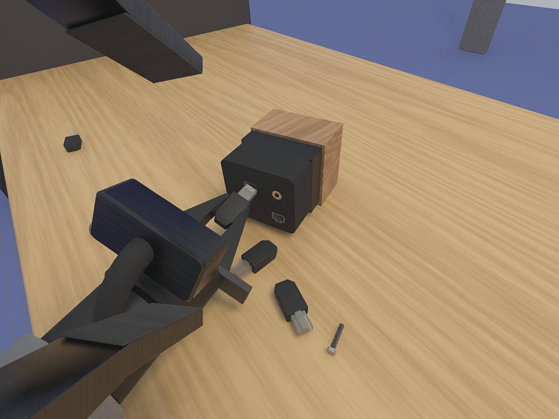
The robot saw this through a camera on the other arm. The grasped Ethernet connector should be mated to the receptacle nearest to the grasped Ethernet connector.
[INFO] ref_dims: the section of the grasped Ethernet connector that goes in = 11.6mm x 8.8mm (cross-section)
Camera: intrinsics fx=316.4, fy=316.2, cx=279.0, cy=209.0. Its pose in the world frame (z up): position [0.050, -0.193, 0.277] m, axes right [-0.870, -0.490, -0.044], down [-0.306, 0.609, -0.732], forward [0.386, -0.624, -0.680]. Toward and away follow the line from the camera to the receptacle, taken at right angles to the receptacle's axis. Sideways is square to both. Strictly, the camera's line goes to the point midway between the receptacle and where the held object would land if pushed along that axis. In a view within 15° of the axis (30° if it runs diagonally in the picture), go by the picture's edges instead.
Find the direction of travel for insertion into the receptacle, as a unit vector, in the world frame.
[0.00, -1.00, 0.00]
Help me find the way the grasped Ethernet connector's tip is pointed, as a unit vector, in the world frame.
[-0.08, -0.99, 0.15]
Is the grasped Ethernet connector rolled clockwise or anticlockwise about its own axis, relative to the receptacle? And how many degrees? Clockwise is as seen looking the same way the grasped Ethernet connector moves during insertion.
Unclear from this view: probably between 39° clockwise and 9° clockwise. A closer look or another angle would help.
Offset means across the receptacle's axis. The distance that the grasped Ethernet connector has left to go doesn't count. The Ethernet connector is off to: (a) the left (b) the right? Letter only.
b
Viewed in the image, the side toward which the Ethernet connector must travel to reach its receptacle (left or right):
Left
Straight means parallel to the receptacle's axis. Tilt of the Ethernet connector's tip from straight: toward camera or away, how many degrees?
Toward, 10°
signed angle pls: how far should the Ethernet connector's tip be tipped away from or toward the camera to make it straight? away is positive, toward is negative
+10°
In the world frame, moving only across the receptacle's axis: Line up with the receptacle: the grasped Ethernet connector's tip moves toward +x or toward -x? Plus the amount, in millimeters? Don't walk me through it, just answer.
+x, 3.0 mm
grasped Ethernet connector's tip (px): (251, 188)
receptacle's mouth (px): (250, 186)
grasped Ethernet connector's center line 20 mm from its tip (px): (238, 203)
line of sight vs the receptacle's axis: 52°
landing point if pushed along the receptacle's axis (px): (253, 187)
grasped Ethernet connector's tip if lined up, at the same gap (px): (249, 187)
